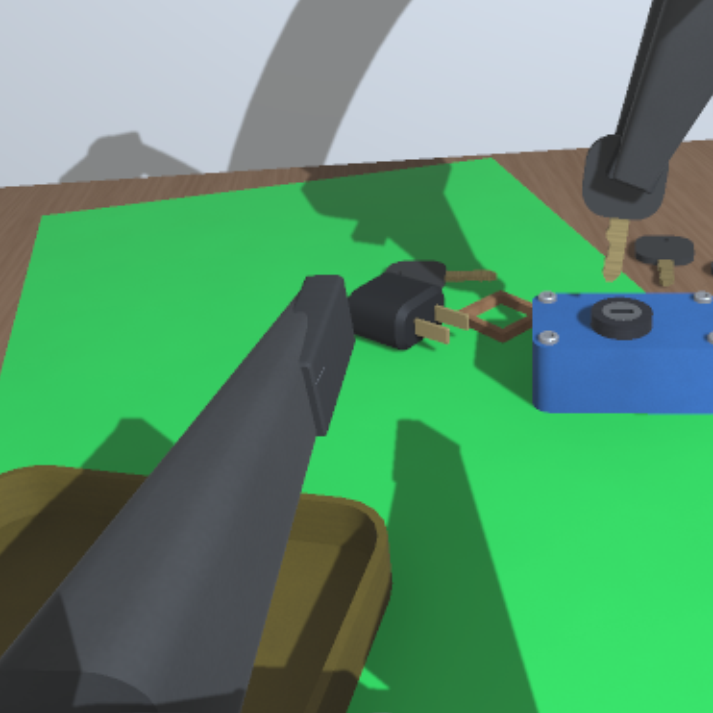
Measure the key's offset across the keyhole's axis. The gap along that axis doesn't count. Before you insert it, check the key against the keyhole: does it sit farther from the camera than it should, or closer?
Farther

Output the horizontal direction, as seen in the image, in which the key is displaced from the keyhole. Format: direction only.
left

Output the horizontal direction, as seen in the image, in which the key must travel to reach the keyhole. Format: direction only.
right

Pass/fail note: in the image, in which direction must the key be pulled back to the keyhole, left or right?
Right

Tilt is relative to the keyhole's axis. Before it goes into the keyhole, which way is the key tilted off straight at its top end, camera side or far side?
Far side

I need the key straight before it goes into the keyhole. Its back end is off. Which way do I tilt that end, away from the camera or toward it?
Toward the camera.

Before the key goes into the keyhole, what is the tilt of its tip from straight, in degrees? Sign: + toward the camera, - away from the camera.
+7°

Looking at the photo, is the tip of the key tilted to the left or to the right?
To the left.
